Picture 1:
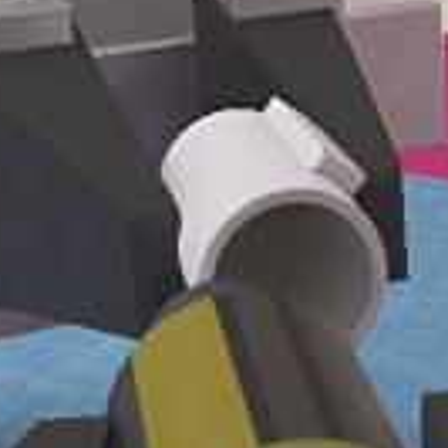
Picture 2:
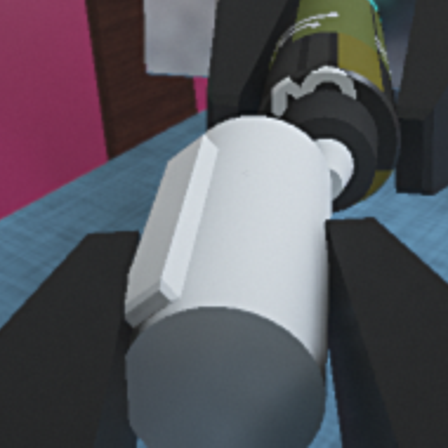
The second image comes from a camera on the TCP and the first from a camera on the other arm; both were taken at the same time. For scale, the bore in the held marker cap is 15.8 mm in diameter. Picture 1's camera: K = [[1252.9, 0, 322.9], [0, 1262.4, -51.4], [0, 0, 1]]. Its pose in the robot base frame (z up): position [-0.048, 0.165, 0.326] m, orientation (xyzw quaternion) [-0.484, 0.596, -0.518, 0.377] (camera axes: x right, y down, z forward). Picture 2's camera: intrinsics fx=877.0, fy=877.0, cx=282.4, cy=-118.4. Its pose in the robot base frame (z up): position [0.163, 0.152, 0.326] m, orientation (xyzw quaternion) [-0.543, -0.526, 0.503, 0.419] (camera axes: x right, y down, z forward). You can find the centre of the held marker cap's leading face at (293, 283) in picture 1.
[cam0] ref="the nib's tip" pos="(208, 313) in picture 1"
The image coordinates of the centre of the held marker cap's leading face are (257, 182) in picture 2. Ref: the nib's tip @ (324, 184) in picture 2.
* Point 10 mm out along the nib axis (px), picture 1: (192, 261)
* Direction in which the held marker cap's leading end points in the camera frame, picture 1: [0.23, 0.09, -0.97]
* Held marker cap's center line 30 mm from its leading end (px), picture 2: (226, 367)
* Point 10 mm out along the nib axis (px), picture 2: (323, 222)
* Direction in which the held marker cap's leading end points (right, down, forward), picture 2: [0.07, -0.24, 0.97]
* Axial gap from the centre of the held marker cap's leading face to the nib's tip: 1.5 mm
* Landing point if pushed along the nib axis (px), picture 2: (258, 176)
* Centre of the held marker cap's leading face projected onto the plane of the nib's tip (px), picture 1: (297, 291)
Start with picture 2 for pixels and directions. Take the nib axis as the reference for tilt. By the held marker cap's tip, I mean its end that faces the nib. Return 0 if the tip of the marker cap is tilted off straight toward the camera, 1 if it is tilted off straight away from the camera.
0
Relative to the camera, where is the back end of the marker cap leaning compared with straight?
Away from the camera
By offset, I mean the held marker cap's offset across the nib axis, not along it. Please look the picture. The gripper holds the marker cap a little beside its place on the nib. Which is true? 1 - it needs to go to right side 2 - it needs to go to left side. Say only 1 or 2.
1
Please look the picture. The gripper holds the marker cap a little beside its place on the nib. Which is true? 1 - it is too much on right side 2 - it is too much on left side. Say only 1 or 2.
2
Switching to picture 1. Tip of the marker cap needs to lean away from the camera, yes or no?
Yes
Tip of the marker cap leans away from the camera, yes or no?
No
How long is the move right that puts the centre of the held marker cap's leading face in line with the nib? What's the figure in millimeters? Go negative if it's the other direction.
-8.4
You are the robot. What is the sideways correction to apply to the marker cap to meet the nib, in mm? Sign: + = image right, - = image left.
-8.4 mm
